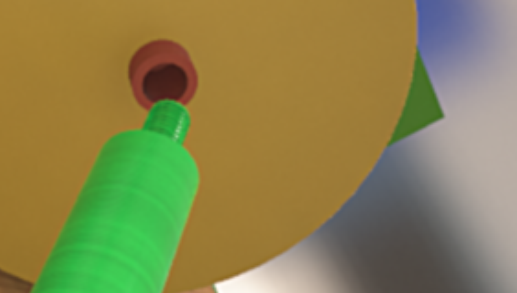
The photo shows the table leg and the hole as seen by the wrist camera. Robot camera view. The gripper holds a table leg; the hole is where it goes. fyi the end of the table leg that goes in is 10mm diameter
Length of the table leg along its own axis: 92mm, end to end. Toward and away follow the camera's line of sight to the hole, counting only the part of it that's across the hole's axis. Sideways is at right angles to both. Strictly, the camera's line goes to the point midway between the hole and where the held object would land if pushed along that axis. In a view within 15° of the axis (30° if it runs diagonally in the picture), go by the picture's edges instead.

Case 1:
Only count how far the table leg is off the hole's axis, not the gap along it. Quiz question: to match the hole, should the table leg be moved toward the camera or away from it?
Away from it
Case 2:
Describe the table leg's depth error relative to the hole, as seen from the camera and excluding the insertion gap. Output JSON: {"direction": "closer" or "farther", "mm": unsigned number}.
{"direction": "closer", "mm": 1.2}
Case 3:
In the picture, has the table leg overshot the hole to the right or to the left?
It has overshot to the left.
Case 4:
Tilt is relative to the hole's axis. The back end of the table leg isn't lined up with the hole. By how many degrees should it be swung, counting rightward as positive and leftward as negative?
+23°
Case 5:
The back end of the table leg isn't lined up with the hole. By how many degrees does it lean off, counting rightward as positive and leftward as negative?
-23°
